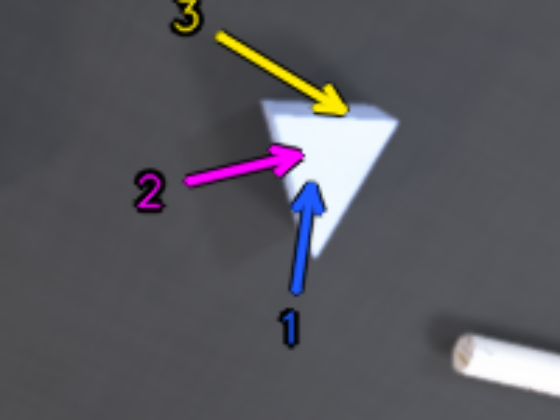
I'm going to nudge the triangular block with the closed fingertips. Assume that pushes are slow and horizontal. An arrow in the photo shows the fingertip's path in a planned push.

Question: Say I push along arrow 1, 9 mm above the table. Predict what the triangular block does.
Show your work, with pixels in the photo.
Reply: The push goes from (296, 290) to (311, 187).
In the photo, it goes mostly up.
The center of mass is at (319, 157). Projected to the push's height, it's at (315, 153).
The push's line passes through the center of mass.
Pushing up, through the center of mass, slides it with almost no turn.
Answer: It slides along with almost no turn.
